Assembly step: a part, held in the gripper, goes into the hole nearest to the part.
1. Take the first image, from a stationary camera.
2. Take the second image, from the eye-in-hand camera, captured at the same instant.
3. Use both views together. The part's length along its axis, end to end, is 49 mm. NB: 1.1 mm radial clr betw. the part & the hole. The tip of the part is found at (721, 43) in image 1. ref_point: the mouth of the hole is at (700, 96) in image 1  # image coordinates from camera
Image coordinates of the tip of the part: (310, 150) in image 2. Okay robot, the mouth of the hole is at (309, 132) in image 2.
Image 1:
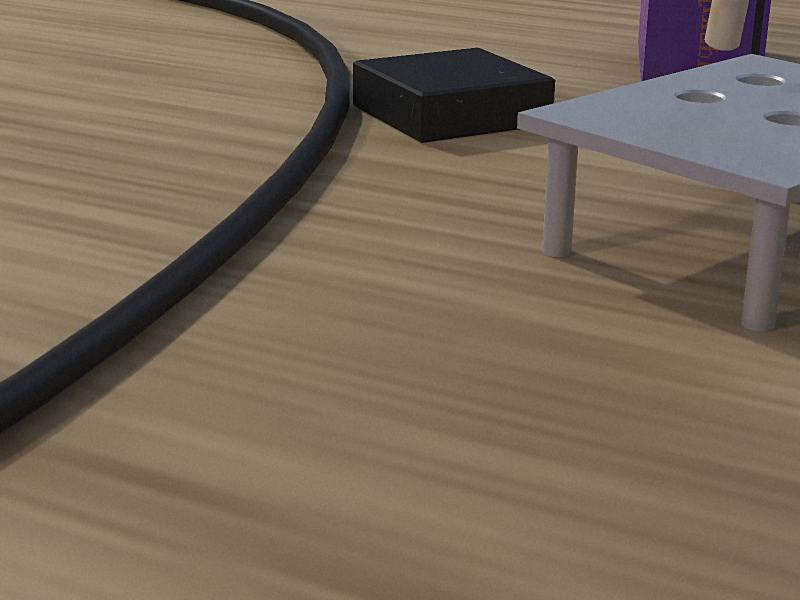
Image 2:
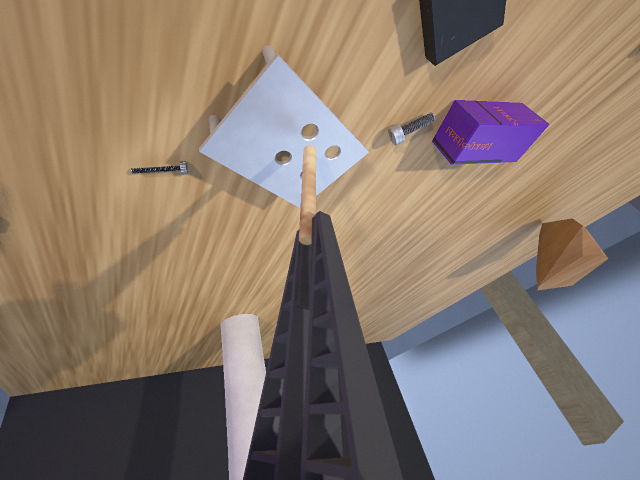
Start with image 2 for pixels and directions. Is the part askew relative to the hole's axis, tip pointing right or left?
Right

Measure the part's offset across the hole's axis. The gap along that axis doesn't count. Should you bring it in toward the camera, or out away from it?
In toward the camera

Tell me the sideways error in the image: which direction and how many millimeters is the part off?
Left, 3.1 mm

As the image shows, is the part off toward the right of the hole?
No
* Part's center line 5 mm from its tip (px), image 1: (727, 16)
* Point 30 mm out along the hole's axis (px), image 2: (328, 175)
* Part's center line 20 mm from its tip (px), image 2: (309, 181)
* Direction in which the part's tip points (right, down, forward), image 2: [0.00, -0.83, 0.55]
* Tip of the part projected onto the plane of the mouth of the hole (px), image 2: (304, 137)
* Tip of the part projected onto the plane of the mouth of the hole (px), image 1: (716, 100)

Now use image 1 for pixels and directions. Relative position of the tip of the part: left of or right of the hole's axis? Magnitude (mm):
2.7 mm right

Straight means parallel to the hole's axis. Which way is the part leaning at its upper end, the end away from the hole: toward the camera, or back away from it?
Toward the camera

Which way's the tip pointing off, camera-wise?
Away from the camera.
